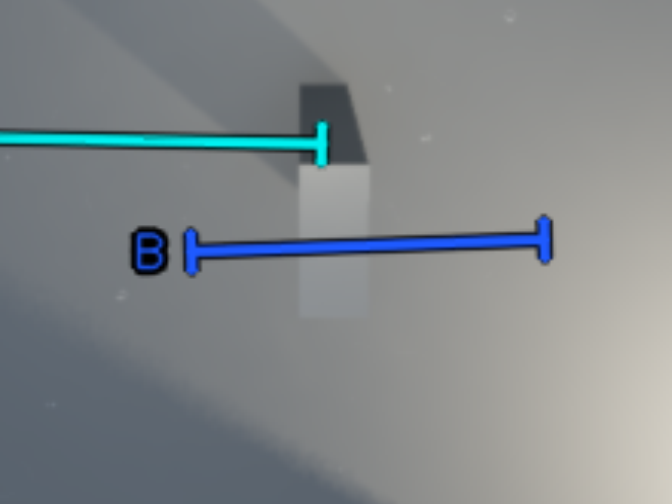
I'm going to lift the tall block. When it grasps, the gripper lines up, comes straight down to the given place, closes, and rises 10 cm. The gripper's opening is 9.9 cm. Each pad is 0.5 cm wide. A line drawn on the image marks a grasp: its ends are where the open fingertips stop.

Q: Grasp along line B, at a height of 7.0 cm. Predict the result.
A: It's held firmly, and lifts cleanly.
